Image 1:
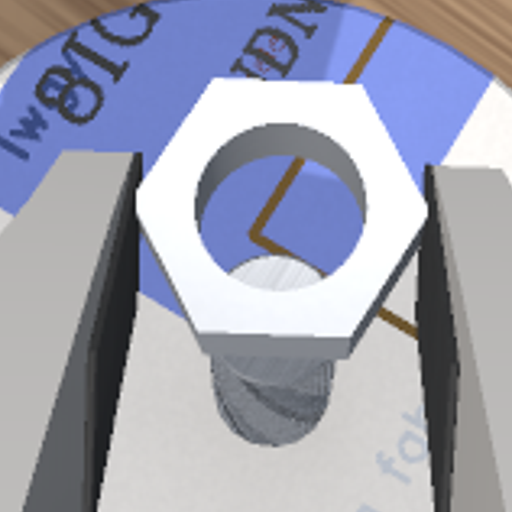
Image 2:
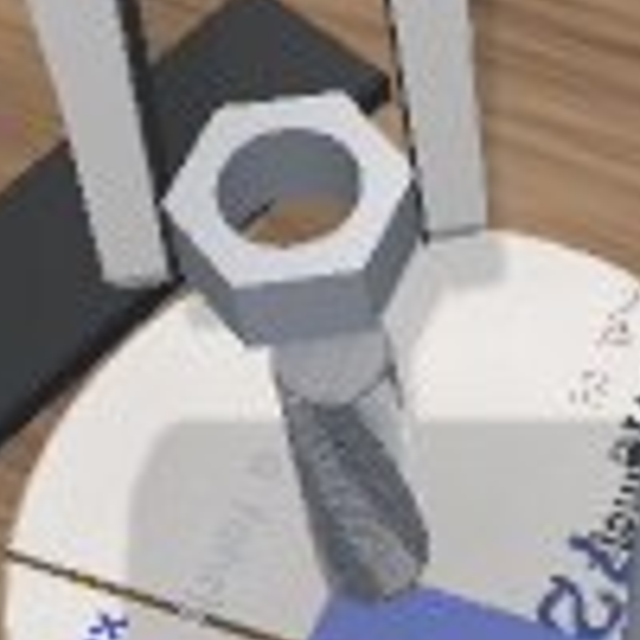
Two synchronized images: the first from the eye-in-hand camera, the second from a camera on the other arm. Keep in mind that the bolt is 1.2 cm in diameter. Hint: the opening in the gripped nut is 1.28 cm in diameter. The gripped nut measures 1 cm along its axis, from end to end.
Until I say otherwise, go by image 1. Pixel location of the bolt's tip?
(273, 318)
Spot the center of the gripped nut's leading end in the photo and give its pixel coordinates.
(282, 235)
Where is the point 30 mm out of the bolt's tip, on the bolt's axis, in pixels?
(274, 245)
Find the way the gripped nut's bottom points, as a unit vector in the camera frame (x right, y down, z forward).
[-0.07, 0.32, 0.95]
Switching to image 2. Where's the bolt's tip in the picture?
(330, 352)
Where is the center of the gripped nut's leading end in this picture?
(301, 253)
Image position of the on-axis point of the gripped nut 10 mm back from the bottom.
(289, 188)
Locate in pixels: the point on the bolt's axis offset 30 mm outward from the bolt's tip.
(291, 169)
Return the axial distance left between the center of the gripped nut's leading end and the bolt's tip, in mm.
21 mm
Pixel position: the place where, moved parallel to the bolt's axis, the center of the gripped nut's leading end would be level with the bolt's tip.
(328, 377)
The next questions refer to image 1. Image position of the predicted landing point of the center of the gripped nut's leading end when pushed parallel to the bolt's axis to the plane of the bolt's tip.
(280, 287)
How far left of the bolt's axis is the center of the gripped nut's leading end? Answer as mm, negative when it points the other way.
-1
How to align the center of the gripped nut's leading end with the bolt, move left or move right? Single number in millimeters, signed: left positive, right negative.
1
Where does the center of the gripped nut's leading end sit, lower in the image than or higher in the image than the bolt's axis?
higher
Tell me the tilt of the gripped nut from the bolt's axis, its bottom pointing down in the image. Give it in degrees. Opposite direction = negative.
0
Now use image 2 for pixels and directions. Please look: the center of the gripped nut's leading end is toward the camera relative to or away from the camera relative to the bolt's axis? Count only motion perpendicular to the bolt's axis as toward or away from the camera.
toward
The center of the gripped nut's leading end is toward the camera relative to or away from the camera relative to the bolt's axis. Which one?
toward
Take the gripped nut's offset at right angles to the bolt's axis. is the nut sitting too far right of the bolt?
no
